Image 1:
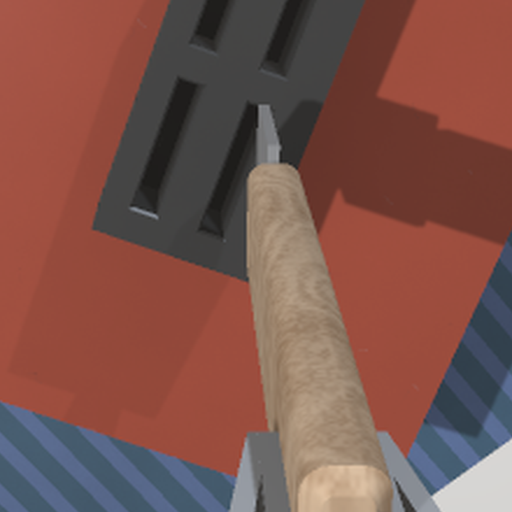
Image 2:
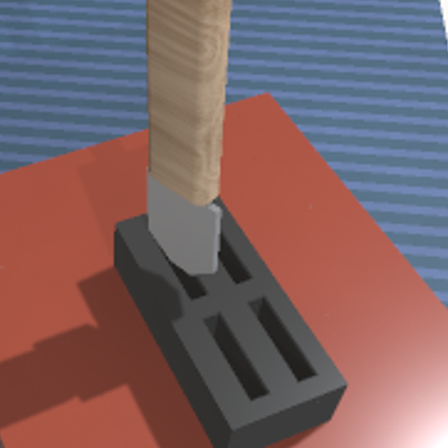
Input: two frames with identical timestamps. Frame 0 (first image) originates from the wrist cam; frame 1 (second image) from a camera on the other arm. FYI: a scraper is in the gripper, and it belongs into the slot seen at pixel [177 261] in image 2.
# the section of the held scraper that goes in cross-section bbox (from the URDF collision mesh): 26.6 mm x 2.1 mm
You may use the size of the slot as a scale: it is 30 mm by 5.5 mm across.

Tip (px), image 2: (181, 266)
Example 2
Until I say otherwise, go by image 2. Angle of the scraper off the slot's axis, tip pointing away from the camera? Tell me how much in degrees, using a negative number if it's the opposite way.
-3
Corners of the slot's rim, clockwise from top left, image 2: (150, 231), (165, 225), (207, 293), (191, 299)
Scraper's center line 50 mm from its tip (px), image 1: (280, 256)
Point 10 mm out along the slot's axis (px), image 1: (238, 184)
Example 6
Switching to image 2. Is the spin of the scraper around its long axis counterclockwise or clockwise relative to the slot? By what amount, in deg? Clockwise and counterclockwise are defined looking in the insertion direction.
Counterclockwise, 20°
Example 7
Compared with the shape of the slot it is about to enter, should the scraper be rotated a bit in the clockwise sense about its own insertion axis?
Yes
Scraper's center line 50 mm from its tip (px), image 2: (184, 139)
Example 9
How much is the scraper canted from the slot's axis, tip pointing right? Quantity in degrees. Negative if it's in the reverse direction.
4
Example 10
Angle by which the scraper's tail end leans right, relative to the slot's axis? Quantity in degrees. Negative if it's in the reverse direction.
-4
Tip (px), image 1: (259, 155)
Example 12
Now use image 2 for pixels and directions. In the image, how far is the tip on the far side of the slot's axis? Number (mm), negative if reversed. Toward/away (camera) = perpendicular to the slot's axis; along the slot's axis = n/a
-6.8
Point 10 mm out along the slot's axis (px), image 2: (180, 241)
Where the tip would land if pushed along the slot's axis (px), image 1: (257, 148)
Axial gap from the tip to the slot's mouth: 6.1 mm
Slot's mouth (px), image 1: (236, 172)
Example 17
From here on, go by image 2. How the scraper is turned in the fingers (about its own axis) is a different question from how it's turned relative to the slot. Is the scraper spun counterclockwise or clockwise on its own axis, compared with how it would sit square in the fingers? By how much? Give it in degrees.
0°
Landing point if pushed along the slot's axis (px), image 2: (179, 278)
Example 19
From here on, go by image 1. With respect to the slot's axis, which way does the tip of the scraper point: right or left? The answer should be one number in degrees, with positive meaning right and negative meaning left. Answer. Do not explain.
0
